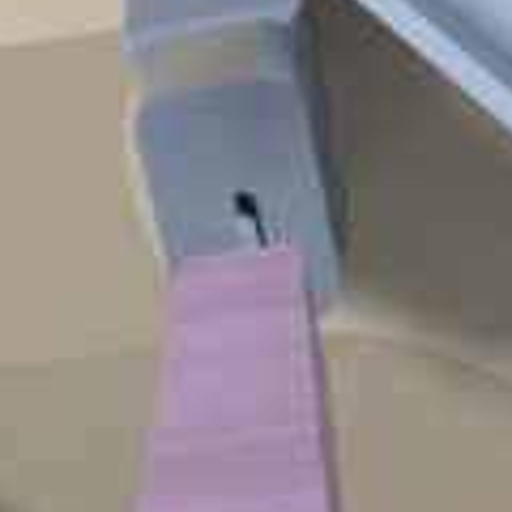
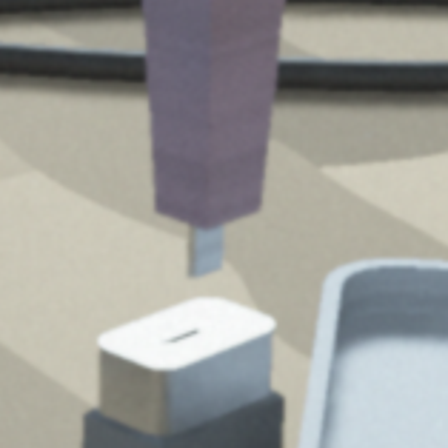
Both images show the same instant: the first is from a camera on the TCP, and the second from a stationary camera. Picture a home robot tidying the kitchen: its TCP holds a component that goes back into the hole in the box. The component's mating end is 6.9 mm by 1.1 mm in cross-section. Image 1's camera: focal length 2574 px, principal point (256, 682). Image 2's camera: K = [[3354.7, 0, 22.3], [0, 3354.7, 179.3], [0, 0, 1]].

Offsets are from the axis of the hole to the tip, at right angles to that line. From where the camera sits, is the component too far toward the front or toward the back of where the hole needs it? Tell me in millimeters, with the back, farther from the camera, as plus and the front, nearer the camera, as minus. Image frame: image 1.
-3.7 mm
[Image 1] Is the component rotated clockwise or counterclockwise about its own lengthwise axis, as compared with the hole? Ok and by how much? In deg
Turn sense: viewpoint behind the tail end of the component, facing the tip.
0 deg
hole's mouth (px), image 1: (251, 228)
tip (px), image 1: (253, 247)
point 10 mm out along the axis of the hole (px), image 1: (252, 294)
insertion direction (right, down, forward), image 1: [-0.01, -0.67, 0.74]
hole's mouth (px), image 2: (182, 336)
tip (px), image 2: (206, 272)
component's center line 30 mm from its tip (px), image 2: (212, 66)
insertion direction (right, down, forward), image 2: [-0.01, 0.94, 0.35]
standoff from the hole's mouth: 8.8 mm
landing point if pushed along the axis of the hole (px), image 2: (204, 331)
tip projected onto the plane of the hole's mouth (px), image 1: (252, 190)
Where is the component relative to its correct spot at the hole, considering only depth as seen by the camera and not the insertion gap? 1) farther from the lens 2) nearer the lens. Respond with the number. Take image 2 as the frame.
1
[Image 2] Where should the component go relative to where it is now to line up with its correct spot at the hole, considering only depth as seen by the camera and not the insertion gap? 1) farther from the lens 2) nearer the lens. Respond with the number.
2
